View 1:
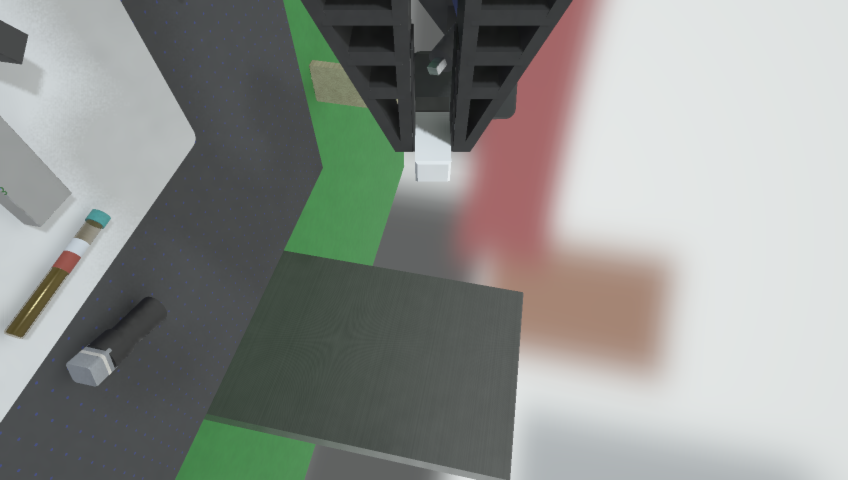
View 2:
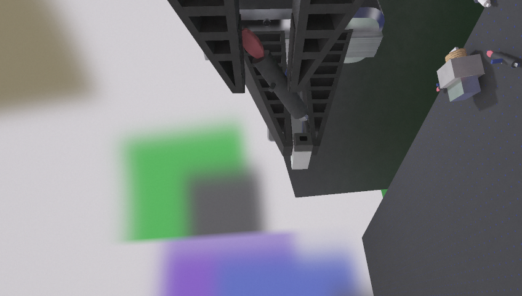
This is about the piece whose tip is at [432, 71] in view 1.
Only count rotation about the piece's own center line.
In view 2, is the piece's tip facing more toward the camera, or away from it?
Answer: Away

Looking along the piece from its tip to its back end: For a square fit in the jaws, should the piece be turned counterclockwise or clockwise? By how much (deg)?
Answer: Clockwise, 23°
